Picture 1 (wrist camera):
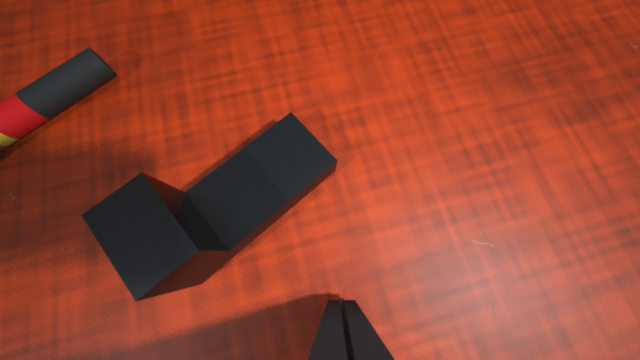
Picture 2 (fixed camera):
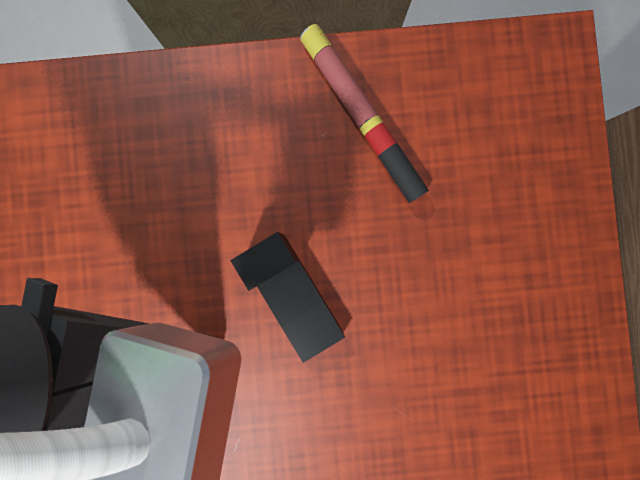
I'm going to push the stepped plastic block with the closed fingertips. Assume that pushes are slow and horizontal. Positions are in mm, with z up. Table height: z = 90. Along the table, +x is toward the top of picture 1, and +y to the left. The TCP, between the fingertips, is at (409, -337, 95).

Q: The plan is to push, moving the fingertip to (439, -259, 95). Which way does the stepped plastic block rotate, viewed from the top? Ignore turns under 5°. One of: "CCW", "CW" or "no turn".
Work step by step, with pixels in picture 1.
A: The push goes from (340, 308) to (170, 237).
In picture 1, it goes mostly left.
The center of mass is at (224, 206). Projected to the push's height, it's at (232, 210).
The push's line passes below the center of mass.
Pushing left, below the center of mass, turns it clockwise.
Answer: CW
